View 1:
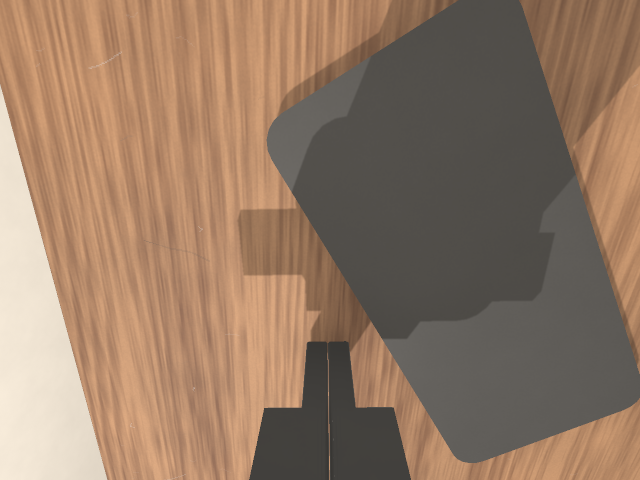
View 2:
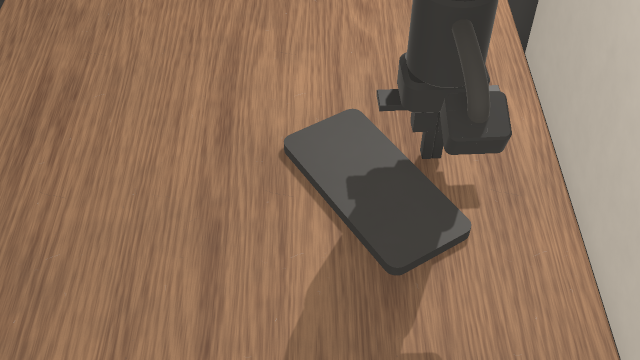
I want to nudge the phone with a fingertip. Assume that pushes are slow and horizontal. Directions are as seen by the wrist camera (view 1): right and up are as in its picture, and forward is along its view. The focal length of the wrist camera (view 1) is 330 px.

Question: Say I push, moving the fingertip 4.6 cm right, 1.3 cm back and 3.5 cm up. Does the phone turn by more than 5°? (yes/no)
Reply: yes

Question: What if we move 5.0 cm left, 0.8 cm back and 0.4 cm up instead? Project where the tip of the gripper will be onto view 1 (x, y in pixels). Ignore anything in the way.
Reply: [195, 350]
